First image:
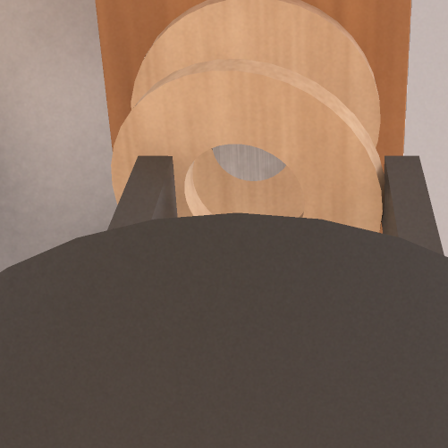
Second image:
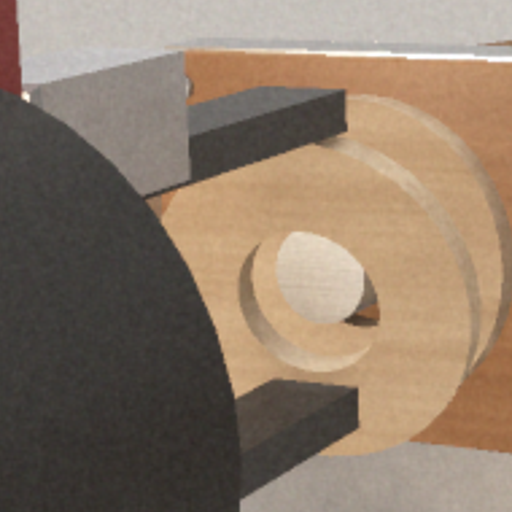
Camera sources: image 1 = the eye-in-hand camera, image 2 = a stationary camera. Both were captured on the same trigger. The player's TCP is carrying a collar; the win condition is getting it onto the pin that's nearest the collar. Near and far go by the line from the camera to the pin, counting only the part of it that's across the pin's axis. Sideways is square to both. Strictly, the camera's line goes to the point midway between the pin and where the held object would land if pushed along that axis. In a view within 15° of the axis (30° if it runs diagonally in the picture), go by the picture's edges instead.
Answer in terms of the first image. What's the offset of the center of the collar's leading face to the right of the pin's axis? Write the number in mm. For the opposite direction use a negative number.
0.7
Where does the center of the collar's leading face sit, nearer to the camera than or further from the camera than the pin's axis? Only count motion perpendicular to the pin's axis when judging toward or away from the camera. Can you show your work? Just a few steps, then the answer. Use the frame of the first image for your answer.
The first image: leading end at (250, 183), pin at (252, 144)
The second image: leading end at (321, 288), pin at (319, 274)
Let g be the gap along the axis, d the offset away from the first image's camera, and s the offset to the right in the first image
s ≈ 0.7 mm
In the first image it looks 7.0 mm out along the axis: 0.41 g + 0.91 d = 7.0
In the second image it looks 0.6 mm out along the axis: 0.55 g - 0.69 d - 0.47 s = 0.6
Solving: g = 7.2 mm, d = 4.4 mm
Answer: further
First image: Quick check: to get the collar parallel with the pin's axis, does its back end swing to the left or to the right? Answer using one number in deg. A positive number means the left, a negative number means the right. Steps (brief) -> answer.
Leading end at (250, 183)
10 mm back along its center line: (236, 213)
If it were straight, that would be at (247, 209)
The difference has a component of 9.8 px to the left
At about 5.81 px/mm, that's 9.8 / 5.81 = 1.7 mm
Its back end leans asin(1.7 / 10) = 10° that way, so its leading end points to the right
Answer: -10
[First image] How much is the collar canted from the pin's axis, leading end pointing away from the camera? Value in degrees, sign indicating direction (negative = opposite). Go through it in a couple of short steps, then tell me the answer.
Leading end at (250, 183)
10 mm back along its center line: (236, 213)
If it were straight, that would be at (247, 209)
The difference has a component of 6.8 px further from the camera
At about 5.08 px/mm, that's 6.8 / 5.08 = 1.3 mm
Its back end leans asin(1.3 / 10) = 7° that way, so its leading end points nearer to the camera
Answer: -7
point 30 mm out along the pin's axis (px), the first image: (241, 222)
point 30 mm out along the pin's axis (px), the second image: (209, 324)
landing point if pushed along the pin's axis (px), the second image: (345, 276)
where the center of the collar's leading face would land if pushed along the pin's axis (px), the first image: (253, 166)
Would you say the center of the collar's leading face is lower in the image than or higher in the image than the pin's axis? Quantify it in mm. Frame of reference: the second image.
1.9 mm lower
